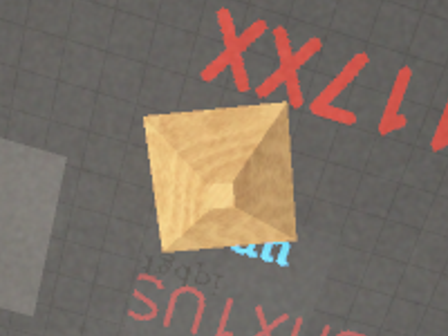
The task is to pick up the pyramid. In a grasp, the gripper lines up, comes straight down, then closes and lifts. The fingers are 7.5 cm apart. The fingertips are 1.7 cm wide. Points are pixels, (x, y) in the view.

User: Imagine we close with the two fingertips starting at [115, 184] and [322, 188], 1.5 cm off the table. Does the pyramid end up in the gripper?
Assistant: No.
